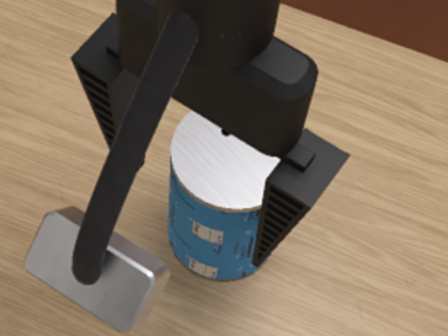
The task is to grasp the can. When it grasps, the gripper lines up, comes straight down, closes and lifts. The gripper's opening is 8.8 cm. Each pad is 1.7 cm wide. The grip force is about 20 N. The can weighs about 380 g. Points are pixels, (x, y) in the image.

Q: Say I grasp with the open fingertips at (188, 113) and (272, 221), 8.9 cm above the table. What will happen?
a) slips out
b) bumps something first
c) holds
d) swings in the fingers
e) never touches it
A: c
